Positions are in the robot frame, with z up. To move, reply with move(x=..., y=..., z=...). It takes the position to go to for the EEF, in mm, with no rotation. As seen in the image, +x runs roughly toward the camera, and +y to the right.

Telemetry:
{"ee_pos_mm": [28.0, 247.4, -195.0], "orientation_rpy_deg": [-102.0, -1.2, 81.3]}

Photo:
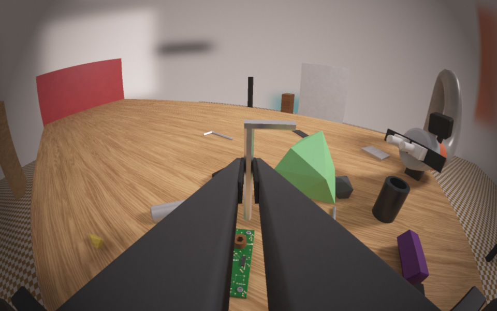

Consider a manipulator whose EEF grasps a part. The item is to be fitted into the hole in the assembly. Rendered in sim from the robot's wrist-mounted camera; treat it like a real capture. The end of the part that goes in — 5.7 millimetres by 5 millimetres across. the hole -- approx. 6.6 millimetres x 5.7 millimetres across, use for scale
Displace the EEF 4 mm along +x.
move(x=32.0, y=247.4, z=-195.0)
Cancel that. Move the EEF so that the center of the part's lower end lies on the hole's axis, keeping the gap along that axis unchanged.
move(x=23.6, y=241.7, z=-195.0)
